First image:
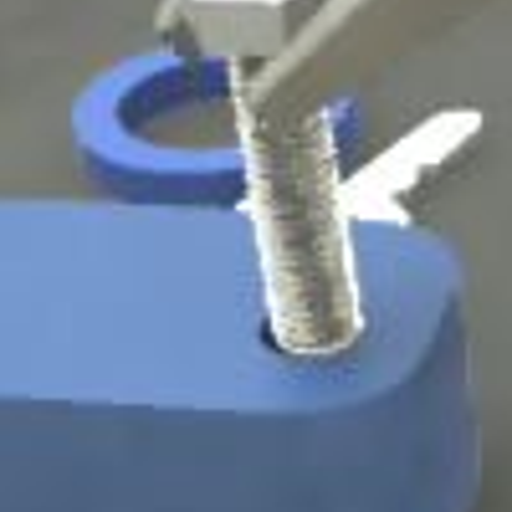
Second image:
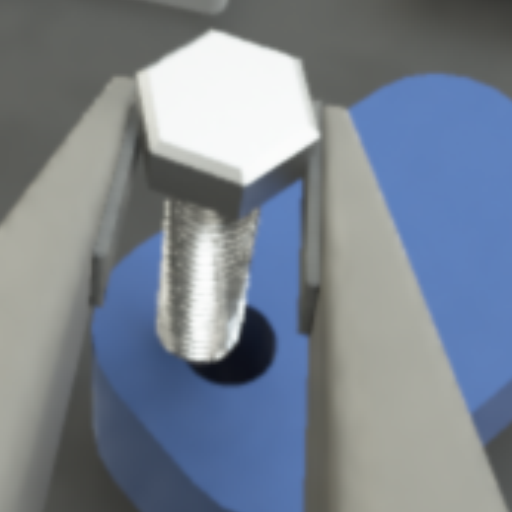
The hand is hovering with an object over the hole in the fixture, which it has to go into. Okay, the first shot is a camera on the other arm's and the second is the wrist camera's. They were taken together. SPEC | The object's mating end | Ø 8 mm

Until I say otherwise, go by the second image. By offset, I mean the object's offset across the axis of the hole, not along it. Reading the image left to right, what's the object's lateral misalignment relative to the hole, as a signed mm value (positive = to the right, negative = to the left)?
-3.2 mm
